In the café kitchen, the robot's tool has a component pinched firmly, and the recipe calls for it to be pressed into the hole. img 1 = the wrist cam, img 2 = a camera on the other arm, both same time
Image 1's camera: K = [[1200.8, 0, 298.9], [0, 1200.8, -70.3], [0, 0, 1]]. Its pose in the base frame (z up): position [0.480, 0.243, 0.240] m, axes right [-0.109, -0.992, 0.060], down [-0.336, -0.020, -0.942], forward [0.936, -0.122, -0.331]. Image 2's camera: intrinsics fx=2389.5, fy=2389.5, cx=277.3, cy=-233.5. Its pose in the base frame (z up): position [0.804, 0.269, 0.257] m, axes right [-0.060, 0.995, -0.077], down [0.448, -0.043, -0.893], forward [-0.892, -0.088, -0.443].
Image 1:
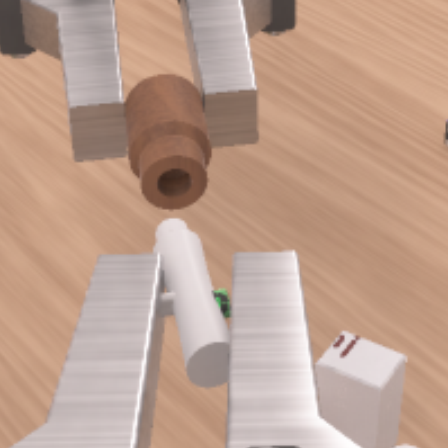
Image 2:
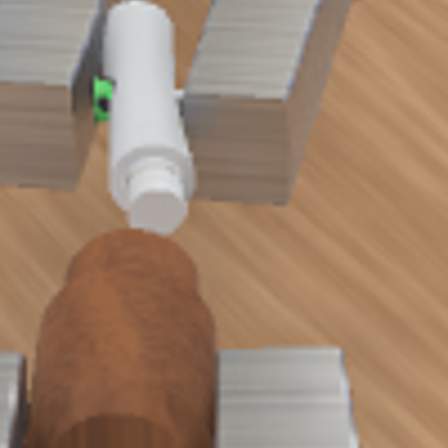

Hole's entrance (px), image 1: (174, 183)
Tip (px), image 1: (171, 231)
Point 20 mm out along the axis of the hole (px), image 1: (186, 265)
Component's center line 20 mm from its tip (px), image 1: (198, 315)
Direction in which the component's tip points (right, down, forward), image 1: [-0.28, -0.37, 0.89]
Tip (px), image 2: (156, 213)
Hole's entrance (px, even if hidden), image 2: (132, 287)
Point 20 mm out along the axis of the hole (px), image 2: (142, 162)
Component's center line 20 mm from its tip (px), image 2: (141, 89)
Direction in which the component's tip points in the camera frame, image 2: [0.12, 0.40, -0.91]
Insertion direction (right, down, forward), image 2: [0.01, 0.35, -0.94]
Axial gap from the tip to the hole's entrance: 11.6 mm
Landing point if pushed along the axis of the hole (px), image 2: (151, 289)
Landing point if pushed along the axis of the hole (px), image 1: (165, 184)
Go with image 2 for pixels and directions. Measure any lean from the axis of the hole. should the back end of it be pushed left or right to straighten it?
right
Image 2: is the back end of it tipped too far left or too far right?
left
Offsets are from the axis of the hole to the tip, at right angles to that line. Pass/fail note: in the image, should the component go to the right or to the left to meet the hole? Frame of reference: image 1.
To the right
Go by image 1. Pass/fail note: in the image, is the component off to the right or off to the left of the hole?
Off to the left
